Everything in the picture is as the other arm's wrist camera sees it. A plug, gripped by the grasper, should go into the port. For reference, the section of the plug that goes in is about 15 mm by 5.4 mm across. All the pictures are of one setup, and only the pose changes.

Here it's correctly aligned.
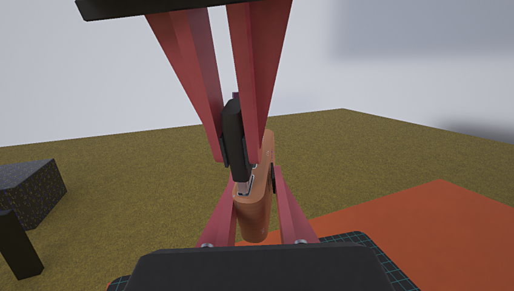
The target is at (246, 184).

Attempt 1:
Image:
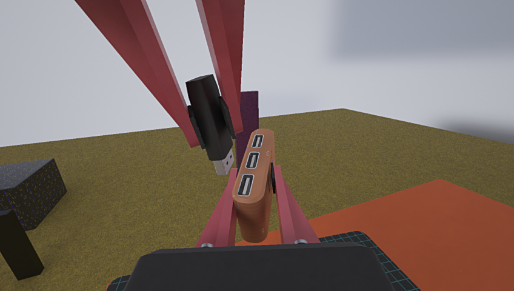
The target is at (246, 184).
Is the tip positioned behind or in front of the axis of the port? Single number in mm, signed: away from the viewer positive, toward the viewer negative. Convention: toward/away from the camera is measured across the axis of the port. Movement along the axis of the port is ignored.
3.2
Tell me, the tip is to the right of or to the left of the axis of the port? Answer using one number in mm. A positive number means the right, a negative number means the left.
-8.6
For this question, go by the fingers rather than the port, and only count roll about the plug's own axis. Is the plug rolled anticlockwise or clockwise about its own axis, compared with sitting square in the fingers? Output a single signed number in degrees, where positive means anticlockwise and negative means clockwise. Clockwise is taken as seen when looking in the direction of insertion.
-28
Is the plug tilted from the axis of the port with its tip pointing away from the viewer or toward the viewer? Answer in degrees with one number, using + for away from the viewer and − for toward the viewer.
-10
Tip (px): (226, 167)
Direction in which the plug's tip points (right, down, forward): [0.20, 0.88, 0.42]

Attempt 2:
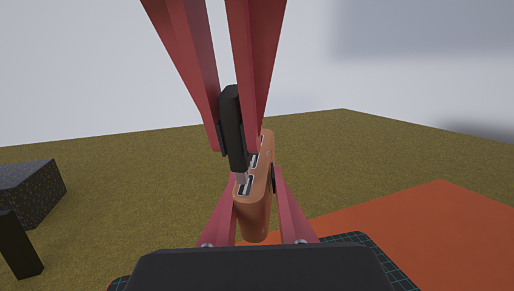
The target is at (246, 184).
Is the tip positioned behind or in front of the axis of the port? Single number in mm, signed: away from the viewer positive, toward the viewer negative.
0.0
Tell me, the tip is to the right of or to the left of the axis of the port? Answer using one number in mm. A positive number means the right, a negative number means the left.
-0.1
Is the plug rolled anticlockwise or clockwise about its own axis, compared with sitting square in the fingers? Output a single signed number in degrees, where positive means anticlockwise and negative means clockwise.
0
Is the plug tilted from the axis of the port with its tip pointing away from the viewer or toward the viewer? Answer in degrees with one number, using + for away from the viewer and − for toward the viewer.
0
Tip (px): (244, 174)
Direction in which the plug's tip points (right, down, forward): [0.10, 0.82, 0.57]

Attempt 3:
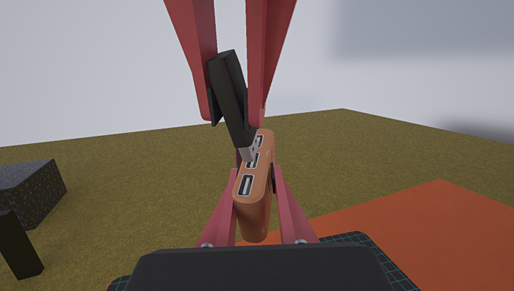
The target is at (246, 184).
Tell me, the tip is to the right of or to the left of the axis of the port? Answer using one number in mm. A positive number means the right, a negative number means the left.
5.1
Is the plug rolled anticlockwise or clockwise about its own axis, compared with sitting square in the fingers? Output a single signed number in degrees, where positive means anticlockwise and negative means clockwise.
2
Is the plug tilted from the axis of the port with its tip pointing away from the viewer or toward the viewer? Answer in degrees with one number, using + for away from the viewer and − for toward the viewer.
-2
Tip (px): (251, 152)
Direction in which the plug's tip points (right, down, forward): [0.25, 0.81, 0.53]

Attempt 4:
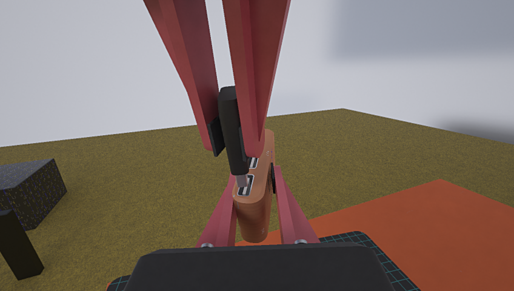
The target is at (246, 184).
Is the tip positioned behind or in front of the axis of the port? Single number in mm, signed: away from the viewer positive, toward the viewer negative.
-1.6
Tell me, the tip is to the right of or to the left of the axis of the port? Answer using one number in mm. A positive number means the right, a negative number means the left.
-1.1
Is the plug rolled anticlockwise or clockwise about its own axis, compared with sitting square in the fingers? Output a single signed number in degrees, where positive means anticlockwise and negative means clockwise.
22
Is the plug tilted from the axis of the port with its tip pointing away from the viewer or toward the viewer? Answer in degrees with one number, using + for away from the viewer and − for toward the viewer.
0
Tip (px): (242, 176)
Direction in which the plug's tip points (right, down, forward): [0.10, 0.82, 0.57]

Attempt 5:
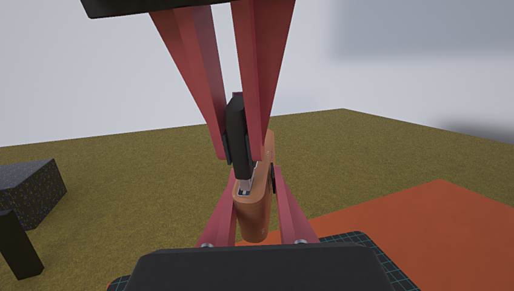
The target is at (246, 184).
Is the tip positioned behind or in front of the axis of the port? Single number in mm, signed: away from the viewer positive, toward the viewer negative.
0.9
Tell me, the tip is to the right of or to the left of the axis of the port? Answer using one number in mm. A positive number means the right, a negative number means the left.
1.3
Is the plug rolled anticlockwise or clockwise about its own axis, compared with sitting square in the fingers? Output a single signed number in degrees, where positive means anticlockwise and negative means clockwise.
0
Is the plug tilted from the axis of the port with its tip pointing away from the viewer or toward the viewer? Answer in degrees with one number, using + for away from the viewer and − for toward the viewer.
0
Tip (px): (247, 180)
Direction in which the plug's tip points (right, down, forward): [0.09, 0.82, 0.57]

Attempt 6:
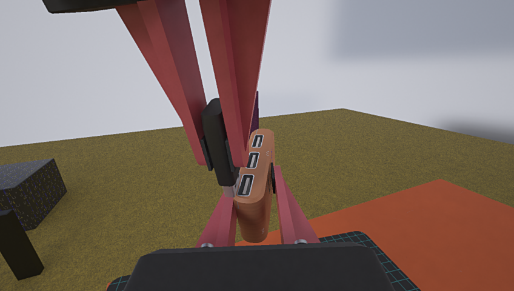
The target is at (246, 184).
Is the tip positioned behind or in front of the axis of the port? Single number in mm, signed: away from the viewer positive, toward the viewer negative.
-3.4
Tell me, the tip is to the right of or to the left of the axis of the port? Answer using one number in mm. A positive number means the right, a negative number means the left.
-6.9
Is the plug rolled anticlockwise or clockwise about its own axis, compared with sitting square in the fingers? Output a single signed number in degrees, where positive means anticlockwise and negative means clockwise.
1
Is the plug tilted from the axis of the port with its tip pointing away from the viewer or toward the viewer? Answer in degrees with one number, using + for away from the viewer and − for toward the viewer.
1
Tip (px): (233, 186)
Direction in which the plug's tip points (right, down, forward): [0.10, 0.80, 0.59]

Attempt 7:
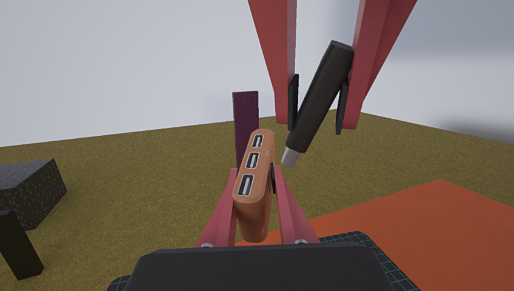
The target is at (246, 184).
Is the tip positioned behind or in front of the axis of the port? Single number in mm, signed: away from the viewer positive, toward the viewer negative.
-9.1
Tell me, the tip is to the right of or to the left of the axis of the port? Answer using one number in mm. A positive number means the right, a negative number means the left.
22.3
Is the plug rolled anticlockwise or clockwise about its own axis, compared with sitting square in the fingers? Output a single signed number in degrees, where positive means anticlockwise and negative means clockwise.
1
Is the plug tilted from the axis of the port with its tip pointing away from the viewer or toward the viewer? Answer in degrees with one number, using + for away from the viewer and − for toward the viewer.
3
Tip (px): (289, 156)
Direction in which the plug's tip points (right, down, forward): [-0.25, 0.77, 0.59]
